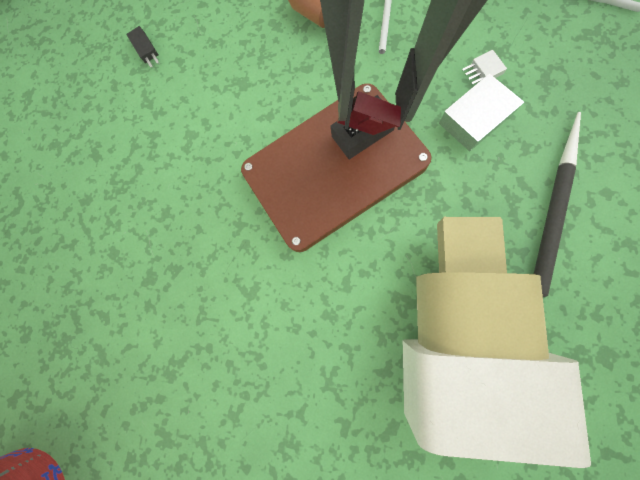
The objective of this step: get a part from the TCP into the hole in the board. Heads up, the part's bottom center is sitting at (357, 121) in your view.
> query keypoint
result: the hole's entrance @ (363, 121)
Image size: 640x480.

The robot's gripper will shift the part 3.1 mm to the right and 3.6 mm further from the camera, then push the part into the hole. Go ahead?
Not yet. Swing the part's top 19° to the left and 20° further from the camera, pivoting on its bottom. Roll it 48° anticlockwise, as seen from its top. Then make that move, and guide it straight in.

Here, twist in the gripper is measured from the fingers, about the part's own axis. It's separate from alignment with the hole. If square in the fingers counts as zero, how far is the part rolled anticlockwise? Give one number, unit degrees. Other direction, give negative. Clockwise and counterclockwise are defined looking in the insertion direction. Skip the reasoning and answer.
-15

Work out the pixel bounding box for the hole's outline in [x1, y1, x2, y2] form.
[343, 106, 383, 137]

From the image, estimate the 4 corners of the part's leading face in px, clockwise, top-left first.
(340, 108), (377, 121), (373, 135), (336, 122)

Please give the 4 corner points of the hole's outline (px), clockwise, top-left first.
(343, 127), (375, 106), (383, 116), (351, 137)

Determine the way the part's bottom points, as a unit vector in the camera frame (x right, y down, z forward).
[-0.20, -0.14, 0.97]

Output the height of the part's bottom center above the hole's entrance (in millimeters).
6.1 mm

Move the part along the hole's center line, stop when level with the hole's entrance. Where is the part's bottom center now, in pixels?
(357, 127)

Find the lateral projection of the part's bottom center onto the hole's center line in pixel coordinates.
(363, 115)
